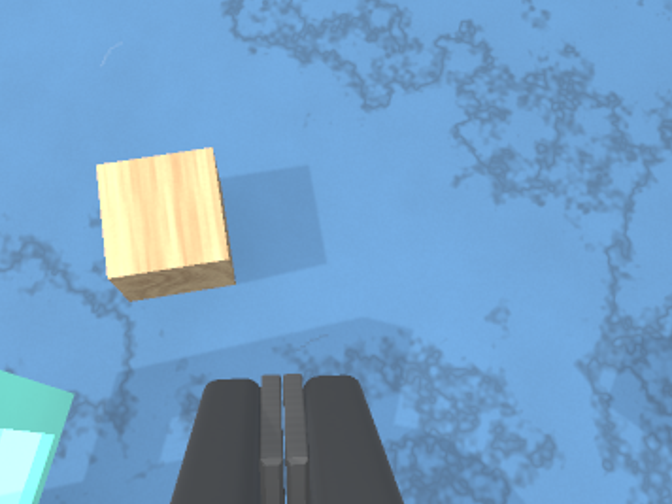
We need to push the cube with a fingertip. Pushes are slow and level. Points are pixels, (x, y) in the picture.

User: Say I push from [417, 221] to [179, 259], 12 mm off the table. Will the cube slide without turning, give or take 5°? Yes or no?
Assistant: No
